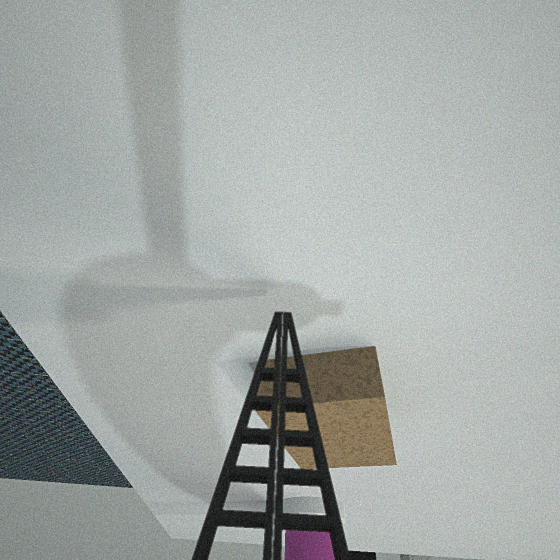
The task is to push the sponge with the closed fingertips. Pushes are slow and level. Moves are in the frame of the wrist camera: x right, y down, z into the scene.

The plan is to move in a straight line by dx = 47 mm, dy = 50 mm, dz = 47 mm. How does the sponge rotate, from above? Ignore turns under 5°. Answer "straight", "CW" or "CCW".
CW

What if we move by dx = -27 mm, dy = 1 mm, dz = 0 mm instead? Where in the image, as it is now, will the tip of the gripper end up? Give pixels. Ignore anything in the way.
(222, 316)

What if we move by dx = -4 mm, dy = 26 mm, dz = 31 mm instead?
(275, 358)
